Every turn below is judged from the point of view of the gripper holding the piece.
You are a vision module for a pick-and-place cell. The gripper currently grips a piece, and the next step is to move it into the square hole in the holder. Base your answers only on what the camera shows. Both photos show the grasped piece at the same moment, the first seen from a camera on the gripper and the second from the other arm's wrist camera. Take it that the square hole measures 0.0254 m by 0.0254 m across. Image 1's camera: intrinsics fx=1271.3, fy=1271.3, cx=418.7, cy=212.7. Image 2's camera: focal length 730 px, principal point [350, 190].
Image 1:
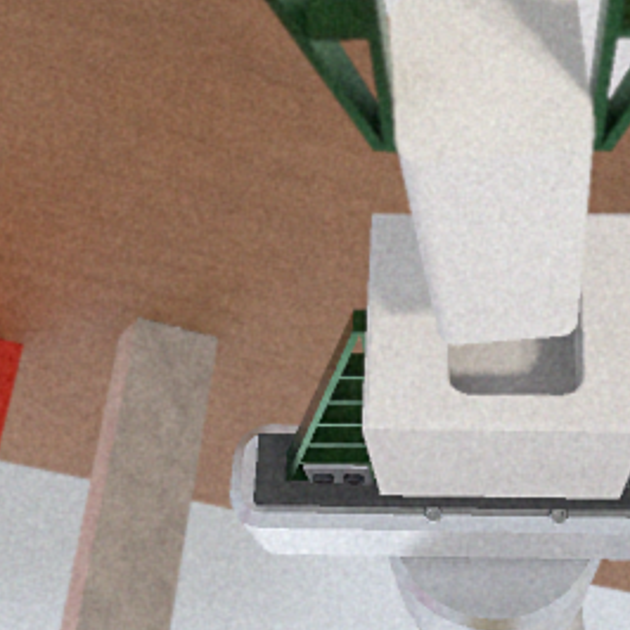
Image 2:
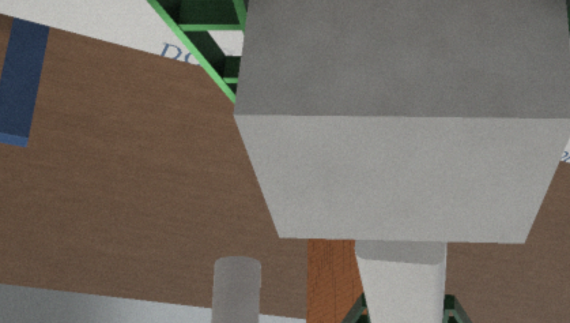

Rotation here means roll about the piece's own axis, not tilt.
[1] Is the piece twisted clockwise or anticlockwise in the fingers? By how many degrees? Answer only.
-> anticlockwise, 5°

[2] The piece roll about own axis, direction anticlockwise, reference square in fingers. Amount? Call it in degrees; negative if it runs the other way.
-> 5

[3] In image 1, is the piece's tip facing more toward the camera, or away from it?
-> away
